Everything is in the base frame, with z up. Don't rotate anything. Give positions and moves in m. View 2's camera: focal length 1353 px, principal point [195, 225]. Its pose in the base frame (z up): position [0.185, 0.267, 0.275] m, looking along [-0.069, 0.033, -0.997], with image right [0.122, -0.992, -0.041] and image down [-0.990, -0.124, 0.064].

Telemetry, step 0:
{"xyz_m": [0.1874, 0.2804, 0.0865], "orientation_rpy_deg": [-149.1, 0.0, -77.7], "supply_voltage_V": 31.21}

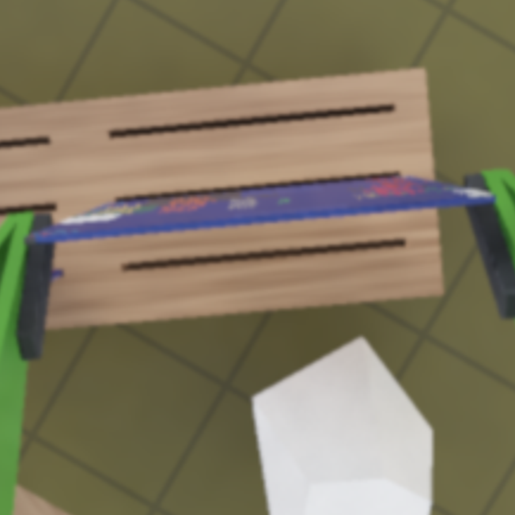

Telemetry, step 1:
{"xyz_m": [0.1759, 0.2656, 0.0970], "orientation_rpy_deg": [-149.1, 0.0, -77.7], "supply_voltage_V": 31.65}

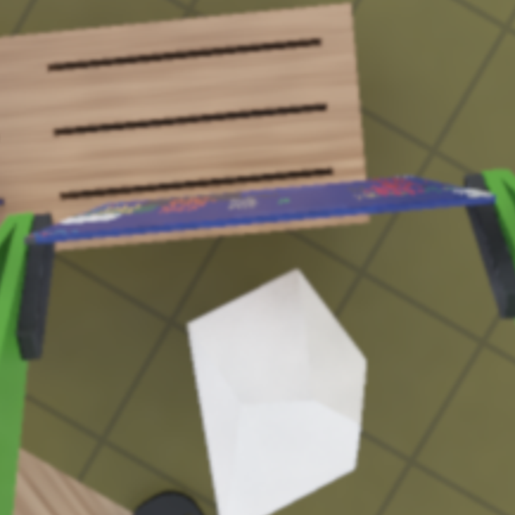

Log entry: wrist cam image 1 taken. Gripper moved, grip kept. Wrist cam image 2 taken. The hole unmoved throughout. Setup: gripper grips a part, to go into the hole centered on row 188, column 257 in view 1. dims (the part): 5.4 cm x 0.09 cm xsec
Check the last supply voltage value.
31.65 V
